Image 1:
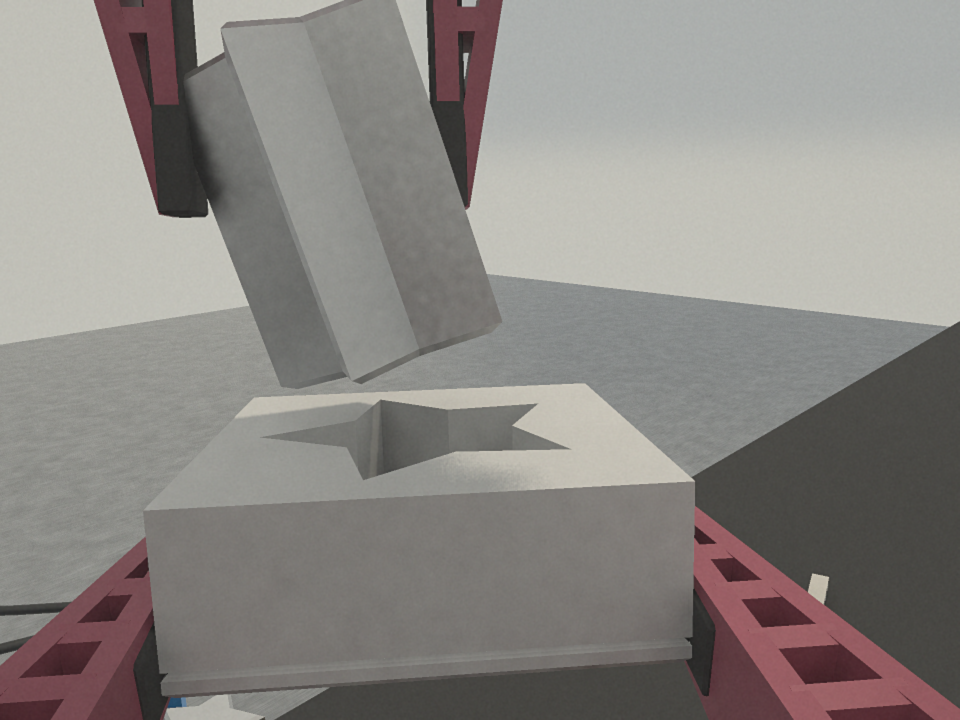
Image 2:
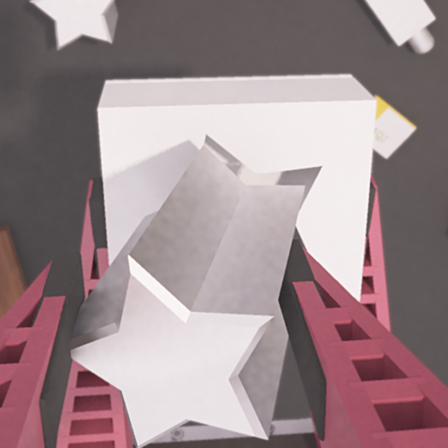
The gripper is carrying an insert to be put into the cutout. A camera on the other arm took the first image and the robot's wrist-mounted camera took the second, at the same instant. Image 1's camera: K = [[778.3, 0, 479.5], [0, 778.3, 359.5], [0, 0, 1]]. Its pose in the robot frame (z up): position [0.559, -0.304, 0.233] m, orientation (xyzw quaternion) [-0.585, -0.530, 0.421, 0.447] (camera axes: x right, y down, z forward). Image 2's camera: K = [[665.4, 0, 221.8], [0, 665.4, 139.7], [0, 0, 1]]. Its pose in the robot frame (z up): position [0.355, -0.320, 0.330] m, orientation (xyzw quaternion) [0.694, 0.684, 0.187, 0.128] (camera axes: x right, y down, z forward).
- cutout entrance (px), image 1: (423, 429)
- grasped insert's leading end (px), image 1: (402, 353)
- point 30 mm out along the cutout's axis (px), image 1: (415, 233)
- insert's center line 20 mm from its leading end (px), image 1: (359, 233)
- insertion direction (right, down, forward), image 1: [0.03, 0.99, 0.16]
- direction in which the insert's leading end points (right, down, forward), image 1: [0.32, 0.93, 0.17]
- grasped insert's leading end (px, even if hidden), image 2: (231, 223)
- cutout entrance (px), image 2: (238, 223)
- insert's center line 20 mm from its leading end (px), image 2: (210, 269)
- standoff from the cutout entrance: 11.2 mm
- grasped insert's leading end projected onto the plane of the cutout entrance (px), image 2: (226, 201)
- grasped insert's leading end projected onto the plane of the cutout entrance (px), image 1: (405, 421)
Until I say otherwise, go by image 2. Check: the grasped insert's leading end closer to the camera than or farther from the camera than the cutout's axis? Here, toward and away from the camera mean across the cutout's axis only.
closer
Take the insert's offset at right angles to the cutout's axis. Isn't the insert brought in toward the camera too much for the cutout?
Yes
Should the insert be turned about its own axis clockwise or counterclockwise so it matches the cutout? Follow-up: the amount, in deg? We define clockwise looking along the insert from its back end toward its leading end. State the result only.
1 deg counterclockwise
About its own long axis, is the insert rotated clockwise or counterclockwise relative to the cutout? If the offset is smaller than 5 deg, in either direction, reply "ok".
ok
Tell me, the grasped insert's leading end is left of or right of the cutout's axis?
left
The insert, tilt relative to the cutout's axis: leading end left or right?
right
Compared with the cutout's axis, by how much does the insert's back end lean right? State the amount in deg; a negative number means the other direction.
-17
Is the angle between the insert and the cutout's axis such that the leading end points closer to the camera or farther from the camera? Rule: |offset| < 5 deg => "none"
none
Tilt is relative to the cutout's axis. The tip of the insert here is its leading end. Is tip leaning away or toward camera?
away
